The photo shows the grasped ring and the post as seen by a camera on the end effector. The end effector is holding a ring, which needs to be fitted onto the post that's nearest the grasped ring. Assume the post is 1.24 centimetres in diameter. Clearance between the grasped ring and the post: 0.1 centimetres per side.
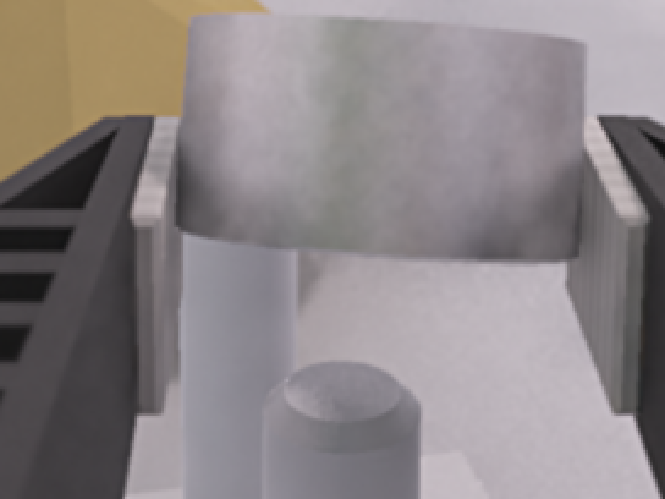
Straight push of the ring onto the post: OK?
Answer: Not yet. Swing the ring's back end 3° left and 20° to the near side, pivoting on its leading end. Shift the ring 2.4 mm left and 2.6 mm to the far side. Then slide it straight on.
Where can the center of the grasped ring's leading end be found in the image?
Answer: (374, 242)
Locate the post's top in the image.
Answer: (342, 390)
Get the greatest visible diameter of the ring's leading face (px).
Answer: 407
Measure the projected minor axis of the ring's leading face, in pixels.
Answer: 29
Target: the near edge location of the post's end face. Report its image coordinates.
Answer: (341, 421)
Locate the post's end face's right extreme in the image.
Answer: (400, 391)
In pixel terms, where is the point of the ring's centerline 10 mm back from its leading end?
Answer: (382, 106)
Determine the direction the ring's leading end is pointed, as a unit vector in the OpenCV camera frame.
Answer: [-0.07, 0.98, -0.16]
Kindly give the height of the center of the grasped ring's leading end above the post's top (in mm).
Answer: 13.5
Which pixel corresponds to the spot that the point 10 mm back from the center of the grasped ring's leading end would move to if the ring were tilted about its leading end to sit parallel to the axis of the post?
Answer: (375, 114)
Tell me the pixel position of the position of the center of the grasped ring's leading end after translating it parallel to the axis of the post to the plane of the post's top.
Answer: (372, 408)
